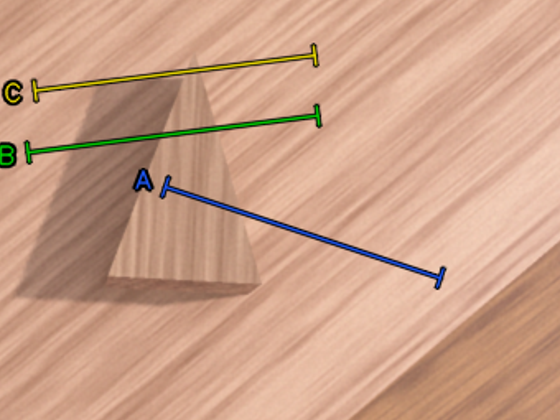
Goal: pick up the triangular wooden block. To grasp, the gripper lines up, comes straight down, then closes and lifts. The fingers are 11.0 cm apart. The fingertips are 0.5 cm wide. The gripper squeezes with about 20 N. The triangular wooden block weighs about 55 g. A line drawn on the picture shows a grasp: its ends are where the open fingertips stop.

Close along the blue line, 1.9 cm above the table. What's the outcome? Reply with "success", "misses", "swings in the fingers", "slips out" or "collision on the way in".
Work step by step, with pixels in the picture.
Open fingertips: (165, 187) and (440, 278)
Way in: a finger hits the triangular wooden block at (163, 181).
Answer: collision on the way in
